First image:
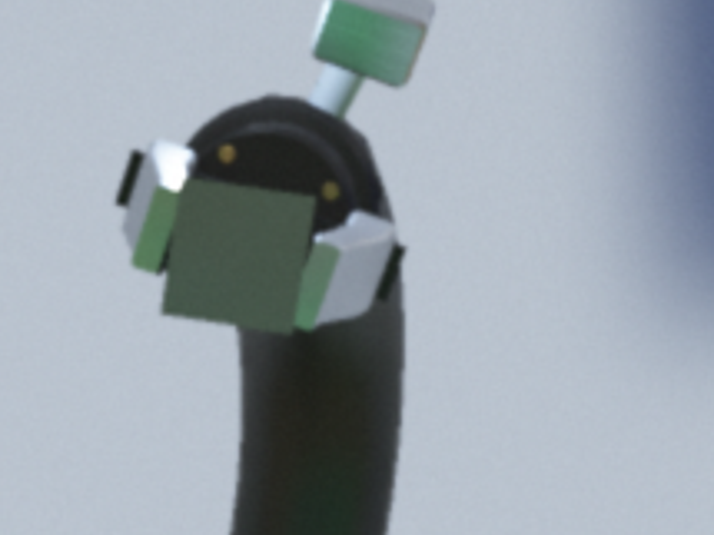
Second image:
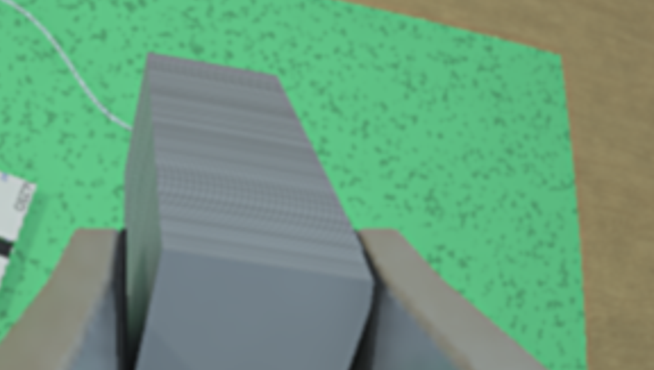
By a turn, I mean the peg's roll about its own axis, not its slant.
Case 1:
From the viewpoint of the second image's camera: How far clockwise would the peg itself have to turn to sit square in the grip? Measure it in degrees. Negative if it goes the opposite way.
-11
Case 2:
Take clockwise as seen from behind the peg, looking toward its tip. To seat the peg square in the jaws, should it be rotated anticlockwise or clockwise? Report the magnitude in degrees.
Anticlockwise, 11°
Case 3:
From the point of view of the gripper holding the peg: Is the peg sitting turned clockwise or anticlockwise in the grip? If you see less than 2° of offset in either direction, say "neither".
Clockwise
